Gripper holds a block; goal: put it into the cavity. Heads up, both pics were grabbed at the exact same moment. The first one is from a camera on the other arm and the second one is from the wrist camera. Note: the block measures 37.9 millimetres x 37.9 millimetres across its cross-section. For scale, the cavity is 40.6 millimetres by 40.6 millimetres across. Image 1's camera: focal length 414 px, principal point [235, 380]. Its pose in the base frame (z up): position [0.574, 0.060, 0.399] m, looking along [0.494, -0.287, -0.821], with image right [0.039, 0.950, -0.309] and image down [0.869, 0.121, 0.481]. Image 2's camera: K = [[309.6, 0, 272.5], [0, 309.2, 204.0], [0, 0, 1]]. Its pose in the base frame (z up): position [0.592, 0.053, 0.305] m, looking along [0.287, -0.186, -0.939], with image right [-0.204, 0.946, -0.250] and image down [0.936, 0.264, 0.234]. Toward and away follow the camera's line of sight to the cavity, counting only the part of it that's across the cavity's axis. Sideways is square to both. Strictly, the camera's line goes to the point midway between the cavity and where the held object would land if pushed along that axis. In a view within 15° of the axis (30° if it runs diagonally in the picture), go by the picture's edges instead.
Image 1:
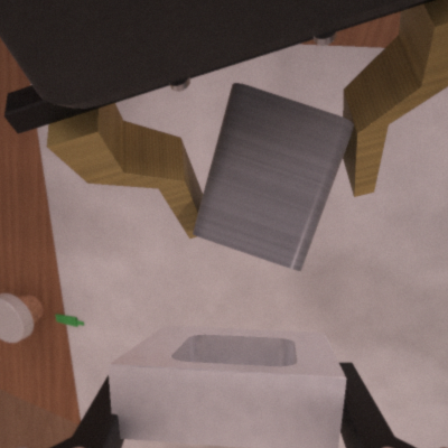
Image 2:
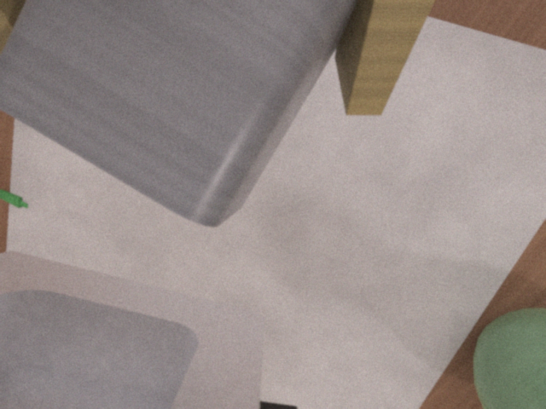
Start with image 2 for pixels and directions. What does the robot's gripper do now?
Tilt the block's rear end 14° left and 8° away from the camera, pivoting on its leading end. Shift the block 8.6 mm left and 12.5 mm toward the camera. Then guide it straight in.
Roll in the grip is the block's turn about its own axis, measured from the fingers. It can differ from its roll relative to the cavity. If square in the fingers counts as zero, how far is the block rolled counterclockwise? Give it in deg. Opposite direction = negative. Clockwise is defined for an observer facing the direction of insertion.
-2
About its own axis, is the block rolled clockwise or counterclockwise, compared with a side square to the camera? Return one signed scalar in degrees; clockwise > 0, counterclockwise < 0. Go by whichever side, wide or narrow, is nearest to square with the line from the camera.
22
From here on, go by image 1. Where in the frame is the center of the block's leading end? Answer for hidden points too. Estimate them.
[250, 251]
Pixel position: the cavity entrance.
[237, 348]
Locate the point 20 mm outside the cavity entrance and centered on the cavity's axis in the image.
[239, 290]
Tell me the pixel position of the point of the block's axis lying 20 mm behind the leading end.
[269, 193]
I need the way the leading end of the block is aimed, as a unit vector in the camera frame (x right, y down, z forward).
[-0.30, 0.89, 0.35]
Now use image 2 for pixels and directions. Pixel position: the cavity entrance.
[47, 362]
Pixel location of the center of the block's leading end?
[147, 164]
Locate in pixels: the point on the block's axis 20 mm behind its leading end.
[198, 71]
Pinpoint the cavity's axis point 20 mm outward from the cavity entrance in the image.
[72, 238]
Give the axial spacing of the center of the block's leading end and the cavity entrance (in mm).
32.3 mm
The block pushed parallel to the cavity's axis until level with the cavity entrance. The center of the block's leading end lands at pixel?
[112, 320]
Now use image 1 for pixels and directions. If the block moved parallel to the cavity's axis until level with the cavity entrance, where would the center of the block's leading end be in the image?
[247, 339]
